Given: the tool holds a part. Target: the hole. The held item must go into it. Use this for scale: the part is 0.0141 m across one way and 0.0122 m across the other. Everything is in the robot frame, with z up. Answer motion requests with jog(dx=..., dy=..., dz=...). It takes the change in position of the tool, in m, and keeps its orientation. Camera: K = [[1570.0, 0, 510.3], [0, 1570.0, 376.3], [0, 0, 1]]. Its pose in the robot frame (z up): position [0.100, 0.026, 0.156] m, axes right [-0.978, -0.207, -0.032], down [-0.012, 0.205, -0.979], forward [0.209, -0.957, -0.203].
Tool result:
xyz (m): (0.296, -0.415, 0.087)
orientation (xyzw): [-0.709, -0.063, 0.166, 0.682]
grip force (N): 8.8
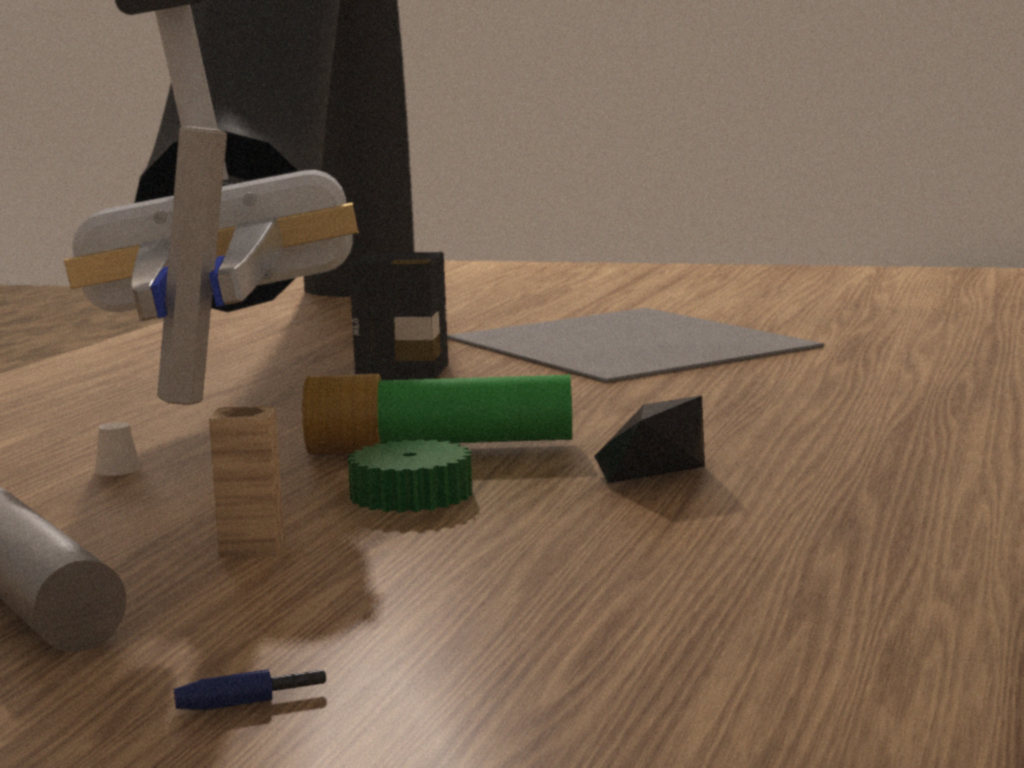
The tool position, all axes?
(0.296, -0.415, 0.087)
